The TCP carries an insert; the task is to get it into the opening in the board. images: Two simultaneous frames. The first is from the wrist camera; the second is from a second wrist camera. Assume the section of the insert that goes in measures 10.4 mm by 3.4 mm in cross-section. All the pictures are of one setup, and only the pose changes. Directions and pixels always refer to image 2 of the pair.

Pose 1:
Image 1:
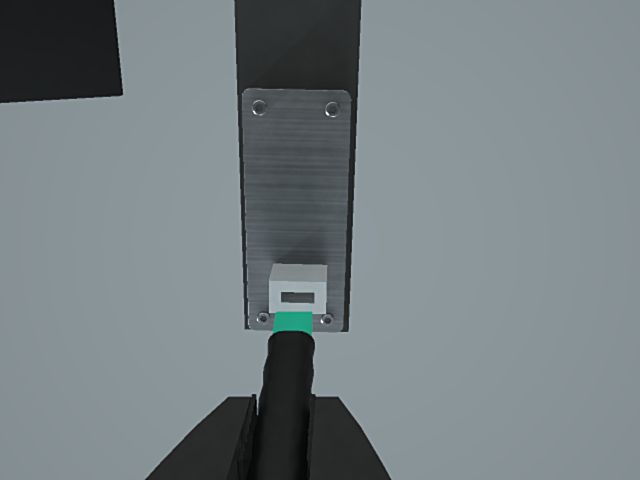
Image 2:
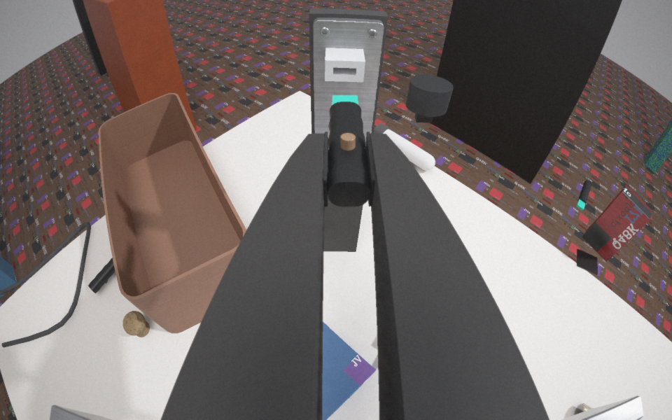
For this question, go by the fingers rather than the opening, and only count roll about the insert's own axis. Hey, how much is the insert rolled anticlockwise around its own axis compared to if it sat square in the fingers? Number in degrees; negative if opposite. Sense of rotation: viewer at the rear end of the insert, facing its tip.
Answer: 0.0

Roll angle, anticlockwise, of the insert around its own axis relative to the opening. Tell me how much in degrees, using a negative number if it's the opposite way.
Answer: 1.9
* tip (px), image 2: [344, 98]

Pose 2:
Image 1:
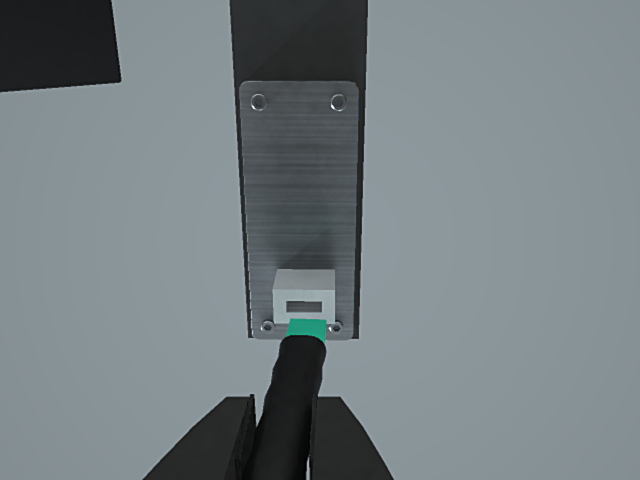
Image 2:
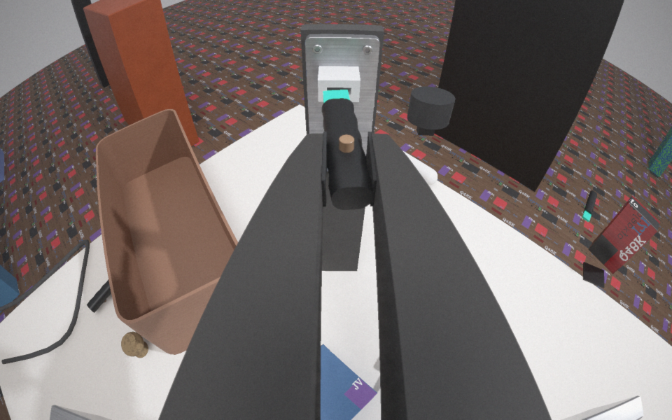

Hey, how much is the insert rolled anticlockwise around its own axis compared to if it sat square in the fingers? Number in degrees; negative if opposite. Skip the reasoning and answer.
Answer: 0.1

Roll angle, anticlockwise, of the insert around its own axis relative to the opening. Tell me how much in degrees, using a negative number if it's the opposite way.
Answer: 0.9
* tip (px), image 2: [335, 93]

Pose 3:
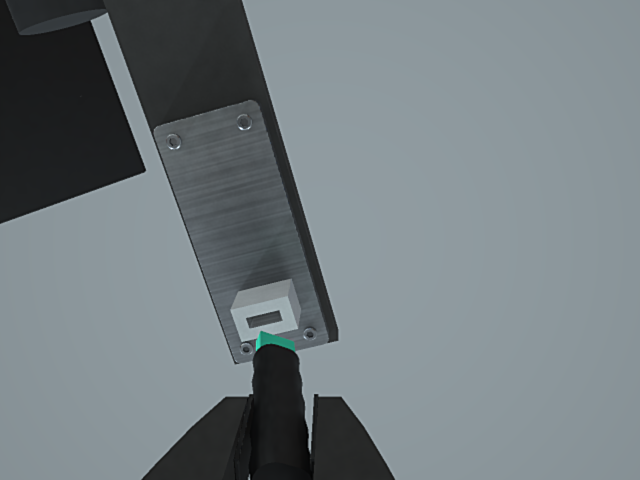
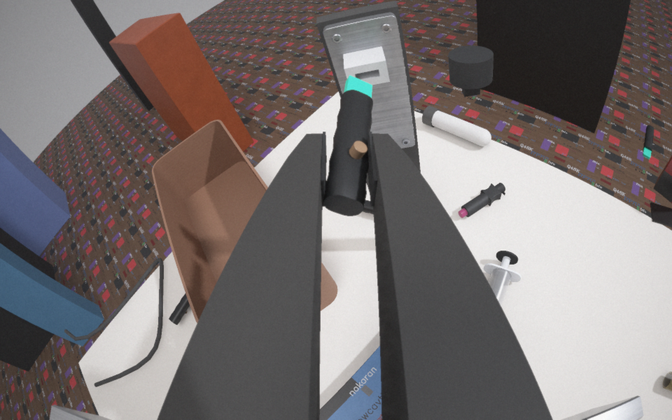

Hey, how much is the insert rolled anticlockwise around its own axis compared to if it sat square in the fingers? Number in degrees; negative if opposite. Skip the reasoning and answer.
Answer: -23.3

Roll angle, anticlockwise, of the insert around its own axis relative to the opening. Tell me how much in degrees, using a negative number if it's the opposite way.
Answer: -37.9
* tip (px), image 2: [359, 82]

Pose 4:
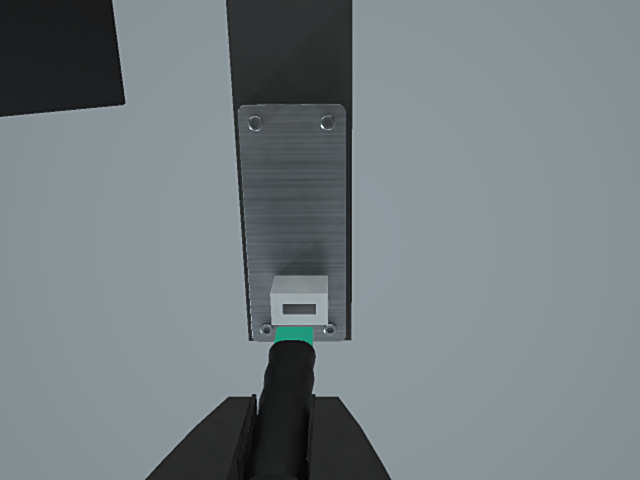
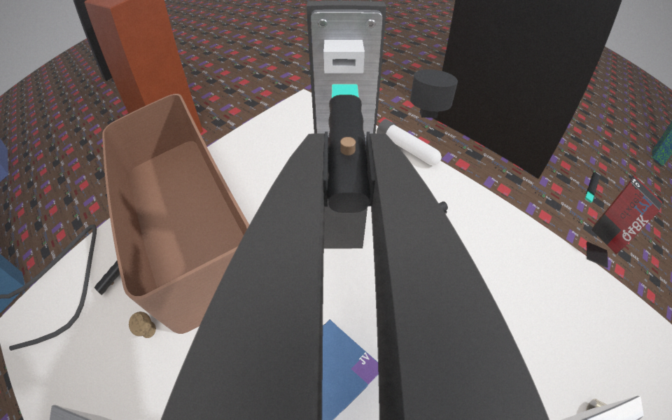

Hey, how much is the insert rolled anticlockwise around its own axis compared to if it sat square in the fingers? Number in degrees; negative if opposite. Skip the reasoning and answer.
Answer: 0.0

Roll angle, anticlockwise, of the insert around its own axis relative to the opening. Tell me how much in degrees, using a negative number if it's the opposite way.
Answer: 0.0
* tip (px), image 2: [344, 87]
